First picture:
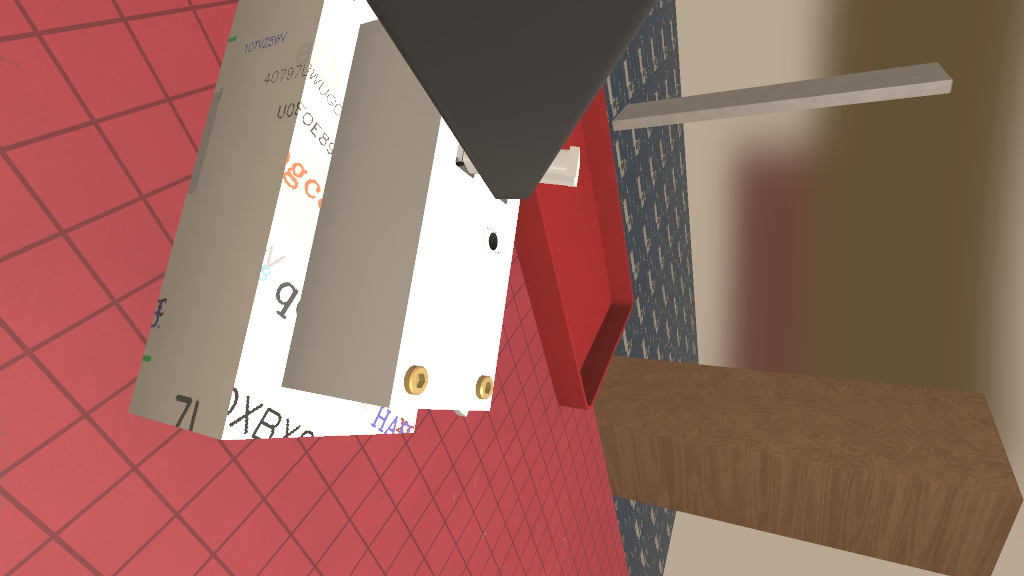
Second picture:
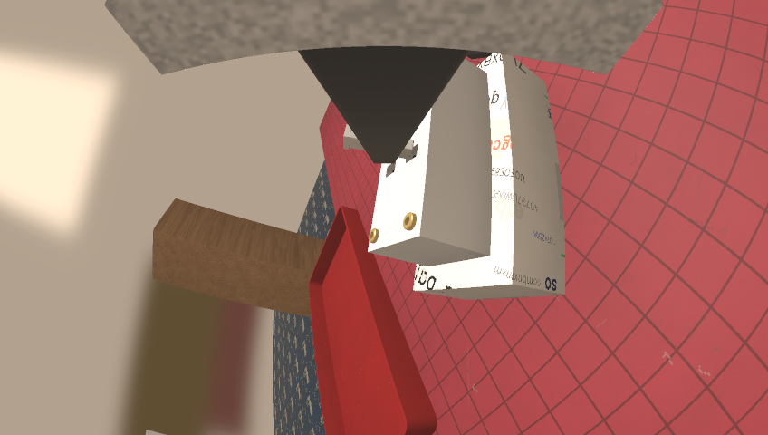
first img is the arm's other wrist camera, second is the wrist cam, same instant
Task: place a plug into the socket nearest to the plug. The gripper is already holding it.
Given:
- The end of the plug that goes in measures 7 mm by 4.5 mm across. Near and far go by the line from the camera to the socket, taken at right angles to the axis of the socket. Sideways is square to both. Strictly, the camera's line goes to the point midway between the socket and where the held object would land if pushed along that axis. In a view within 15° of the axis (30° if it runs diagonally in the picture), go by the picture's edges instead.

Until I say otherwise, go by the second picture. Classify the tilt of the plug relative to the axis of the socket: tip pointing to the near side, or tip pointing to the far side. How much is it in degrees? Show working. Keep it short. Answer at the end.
If it were straight, the plug would be seen about 66° from end-on
It's seen about 84° from end-on
Its tail end leans 84 - 66 = 18° to the far side, so its tip points to the near side
=> Near side, 18°

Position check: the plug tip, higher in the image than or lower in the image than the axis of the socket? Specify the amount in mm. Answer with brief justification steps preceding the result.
Tip at [411, 149], socket at [411, 153]
Gap along the axis ≈ 1.3 mm
Pushed straight in, it lands at [414, 151]
Its miss has a component of 3.5 px toward the top of the picture
Scale that way ≈ 2.77 px/mm
Offset = 3.5 / 2.77 = 1.3 mm
=> Higher, 1.3 mm

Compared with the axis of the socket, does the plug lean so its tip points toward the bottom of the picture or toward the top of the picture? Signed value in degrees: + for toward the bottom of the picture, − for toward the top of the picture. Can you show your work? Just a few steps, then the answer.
Tip at [411, 149]
20 mm back along its center line: [355, 138]
If it were straight, that would be at [360, 129]
The difference has a component of 10.6 px toward the bottom of the picture
At about 2.91 px/mm, that's 10.6 / 2.91 = 3.6 mm
Its tail end leans asin(3.6 / 20) = 10° that way, so its tip points toward the top of the picture
=> -10

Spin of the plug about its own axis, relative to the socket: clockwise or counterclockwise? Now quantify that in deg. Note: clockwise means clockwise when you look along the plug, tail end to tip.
0°

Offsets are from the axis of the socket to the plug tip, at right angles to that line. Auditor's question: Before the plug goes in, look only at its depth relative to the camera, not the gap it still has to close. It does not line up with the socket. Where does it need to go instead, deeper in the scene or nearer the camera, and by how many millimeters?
Deeper in the scene, 1.5 mm

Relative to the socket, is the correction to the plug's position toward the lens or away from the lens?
Away from the lens
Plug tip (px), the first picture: [466, 157]
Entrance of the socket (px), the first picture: [466, 160]
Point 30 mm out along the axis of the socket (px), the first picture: [598, 148]
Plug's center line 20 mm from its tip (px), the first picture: [559, 165]
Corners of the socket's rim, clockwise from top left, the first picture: [458, 141], [477, 157], [474, 179], [454, 164]
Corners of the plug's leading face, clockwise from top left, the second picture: [414, 139], [412, 150], [408, 159], [410, 149]
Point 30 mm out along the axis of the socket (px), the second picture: [333, 123]
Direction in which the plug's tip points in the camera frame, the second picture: [0.98, 0.19, 0.07]
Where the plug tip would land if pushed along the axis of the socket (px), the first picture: [461, 157]

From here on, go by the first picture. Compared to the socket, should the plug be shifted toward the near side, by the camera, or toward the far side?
Toward the far side, 1.8 mm.

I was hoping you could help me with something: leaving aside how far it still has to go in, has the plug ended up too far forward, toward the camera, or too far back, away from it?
forward
